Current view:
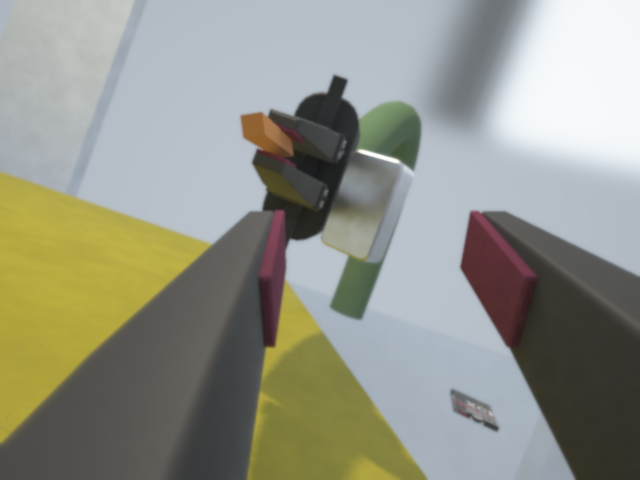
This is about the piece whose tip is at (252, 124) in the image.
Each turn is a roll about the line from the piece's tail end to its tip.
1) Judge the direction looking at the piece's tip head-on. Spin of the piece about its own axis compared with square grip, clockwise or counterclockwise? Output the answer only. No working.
Counterclockwise
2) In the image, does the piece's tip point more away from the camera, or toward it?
Toward
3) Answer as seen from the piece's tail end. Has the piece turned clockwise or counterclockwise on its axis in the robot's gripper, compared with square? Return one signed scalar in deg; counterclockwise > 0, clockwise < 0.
-28
